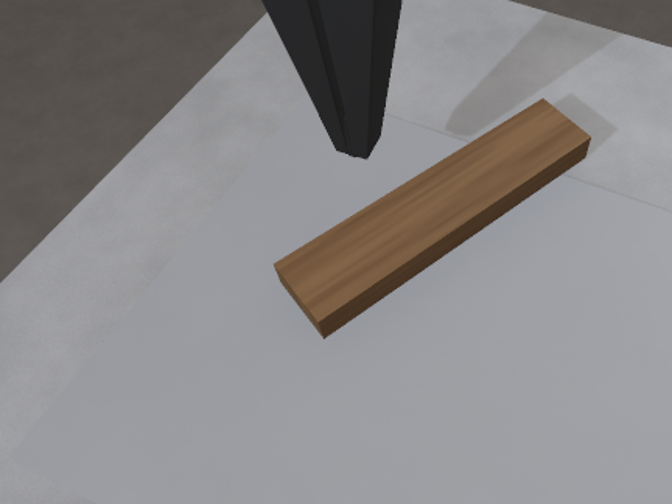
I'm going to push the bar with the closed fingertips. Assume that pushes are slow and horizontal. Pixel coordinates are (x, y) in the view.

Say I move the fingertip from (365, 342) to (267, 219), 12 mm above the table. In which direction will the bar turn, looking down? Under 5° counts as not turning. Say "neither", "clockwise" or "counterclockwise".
clockwise
